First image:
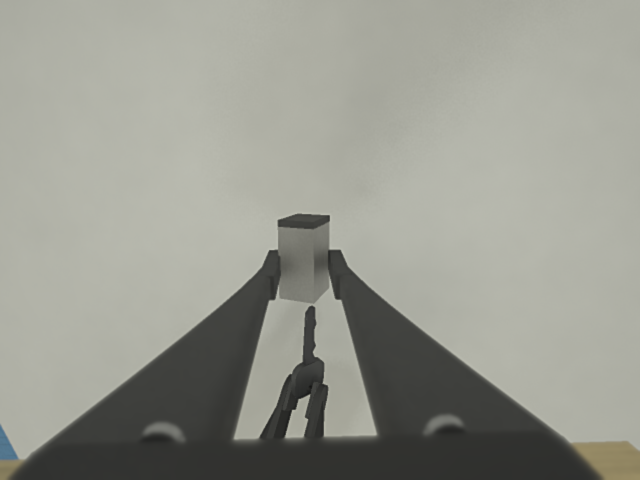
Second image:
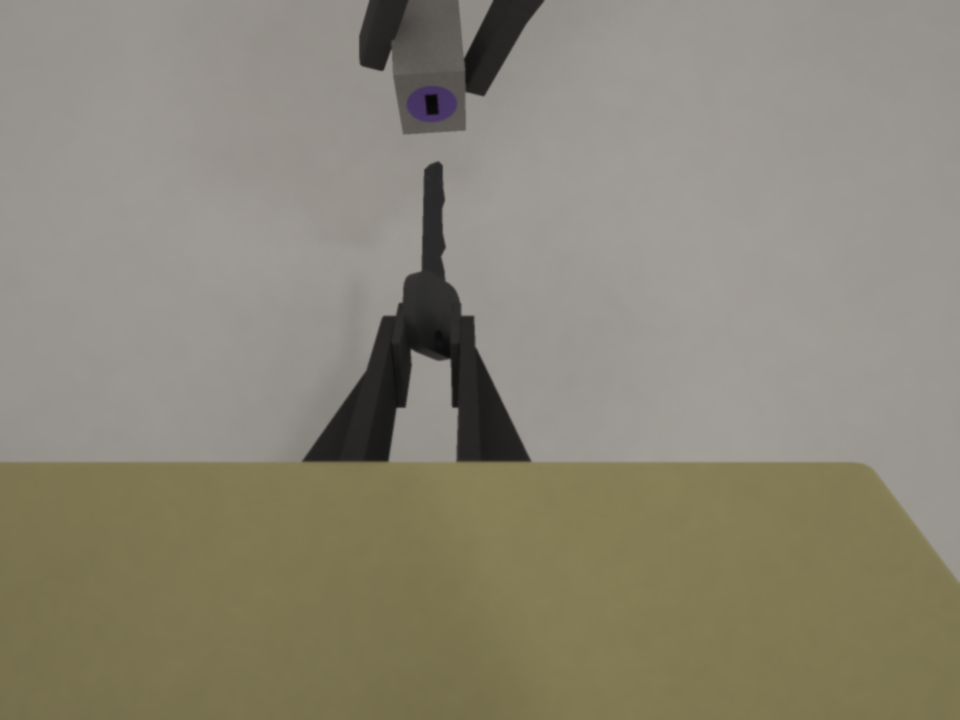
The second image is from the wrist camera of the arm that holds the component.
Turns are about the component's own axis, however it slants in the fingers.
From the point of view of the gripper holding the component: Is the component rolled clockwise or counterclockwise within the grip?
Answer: Counterclockwise
